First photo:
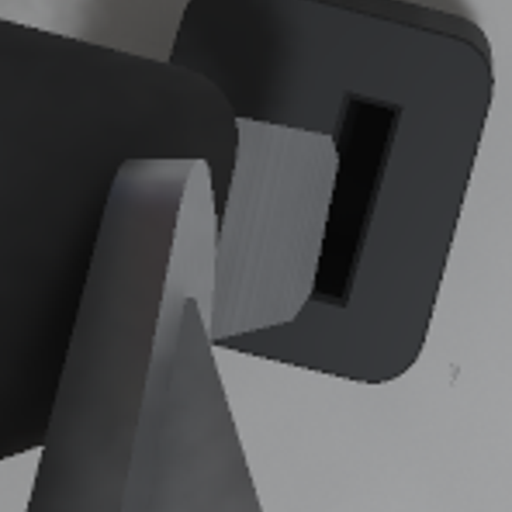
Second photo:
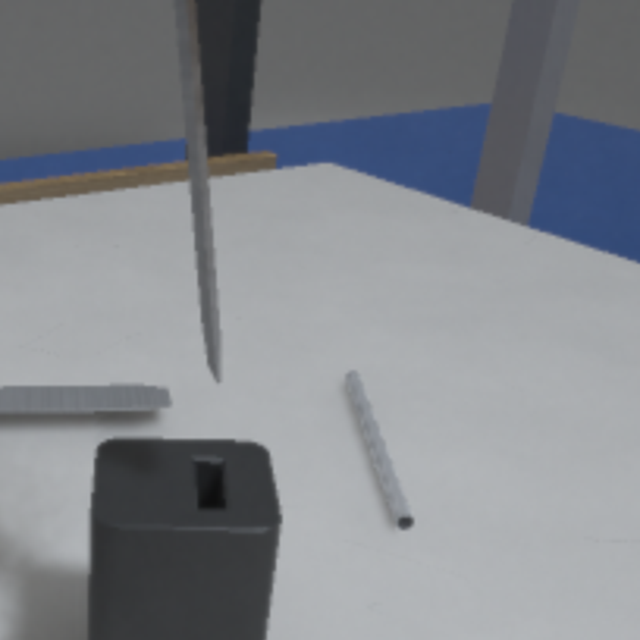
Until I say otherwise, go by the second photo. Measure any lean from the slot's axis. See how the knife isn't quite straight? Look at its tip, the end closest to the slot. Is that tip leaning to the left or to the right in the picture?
Right
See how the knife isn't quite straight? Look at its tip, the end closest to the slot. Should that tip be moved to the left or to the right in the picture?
Left
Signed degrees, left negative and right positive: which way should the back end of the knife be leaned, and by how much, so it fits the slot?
+9°
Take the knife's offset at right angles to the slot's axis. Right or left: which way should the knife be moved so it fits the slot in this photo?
right
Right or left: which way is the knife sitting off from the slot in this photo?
left
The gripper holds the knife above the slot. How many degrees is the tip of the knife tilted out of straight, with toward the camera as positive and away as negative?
+6°
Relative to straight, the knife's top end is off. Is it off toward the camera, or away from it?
away
